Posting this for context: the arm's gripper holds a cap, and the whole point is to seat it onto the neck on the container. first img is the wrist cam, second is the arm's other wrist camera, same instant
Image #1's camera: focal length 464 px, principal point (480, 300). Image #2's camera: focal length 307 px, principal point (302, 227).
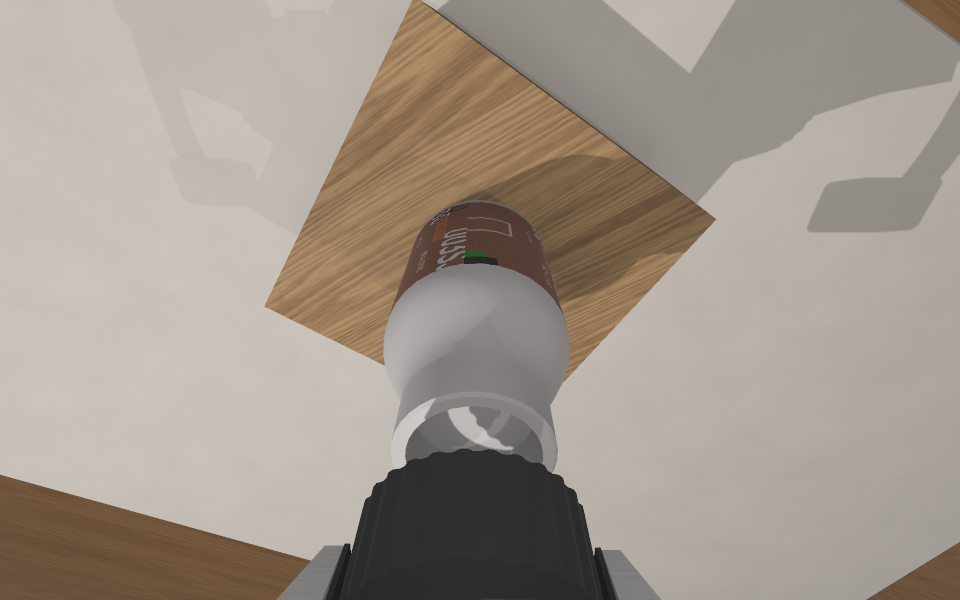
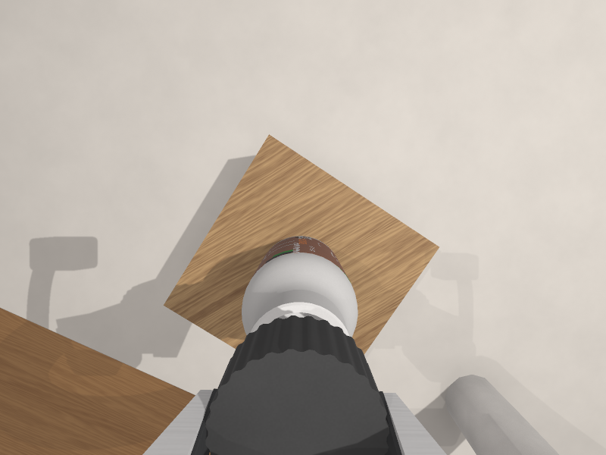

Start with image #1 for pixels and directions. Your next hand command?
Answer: It's lined up and straight, so slide it straight on.
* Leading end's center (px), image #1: (473, 528)
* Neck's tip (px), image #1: (474, 458)
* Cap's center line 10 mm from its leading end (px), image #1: (472, 567)
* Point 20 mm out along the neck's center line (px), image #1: (472, 519)
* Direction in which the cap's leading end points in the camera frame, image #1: [0.00, -0.49, 0.87]
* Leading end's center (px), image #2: (298, 385)
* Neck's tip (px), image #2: (299, 355)
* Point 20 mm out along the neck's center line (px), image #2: (298, 381)
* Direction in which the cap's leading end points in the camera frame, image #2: [0.00, -0.11, 0.99]
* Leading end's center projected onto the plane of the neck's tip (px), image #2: (298, 355)
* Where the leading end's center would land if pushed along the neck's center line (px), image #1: (474, 458)
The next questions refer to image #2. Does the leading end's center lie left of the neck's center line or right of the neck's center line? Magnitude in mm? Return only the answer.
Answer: 0.1 mm left
